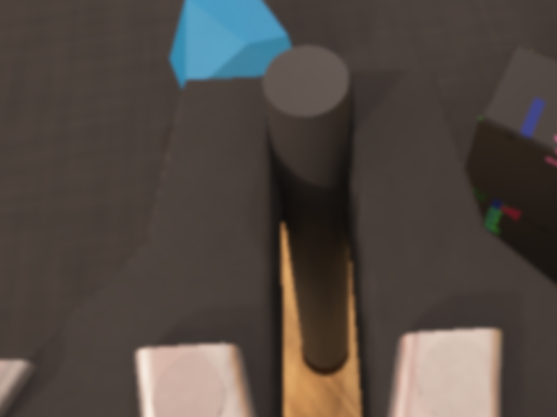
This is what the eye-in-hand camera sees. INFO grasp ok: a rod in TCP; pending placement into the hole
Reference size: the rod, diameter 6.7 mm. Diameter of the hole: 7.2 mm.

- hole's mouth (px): [325, 347]
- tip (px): [325, 341]
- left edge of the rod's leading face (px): [301, 341]
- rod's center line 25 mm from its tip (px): [320, 271]
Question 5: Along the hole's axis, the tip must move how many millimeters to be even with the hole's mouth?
Unclear from nearly end-on: roughly 0 to 7 mm. A side view would settle it.
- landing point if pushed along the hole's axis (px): [325, 347]
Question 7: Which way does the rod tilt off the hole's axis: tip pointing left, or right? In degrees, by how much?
1° right
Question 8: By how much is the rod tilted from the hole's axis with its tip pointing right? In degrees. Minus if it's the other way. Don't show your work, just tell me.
1
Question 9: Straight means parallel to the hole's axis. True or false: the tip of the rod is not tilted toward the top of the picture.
True
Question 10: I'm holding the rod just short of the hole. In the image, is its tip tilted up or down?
Down
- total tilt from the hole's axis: 3°
